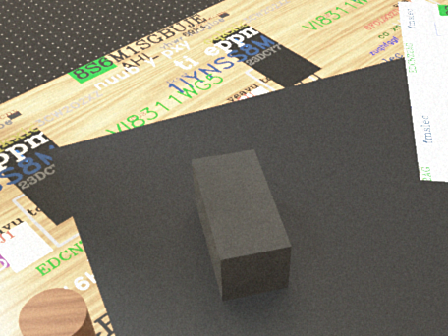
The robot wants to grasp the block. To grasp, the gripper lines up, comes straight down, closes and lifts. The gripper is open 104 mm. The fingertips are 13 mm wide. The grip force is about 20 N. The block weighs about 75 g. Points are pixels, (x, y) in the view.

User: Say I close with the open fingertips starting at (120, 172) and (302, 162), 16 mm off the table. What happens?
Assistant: It slips out as the fingers close.
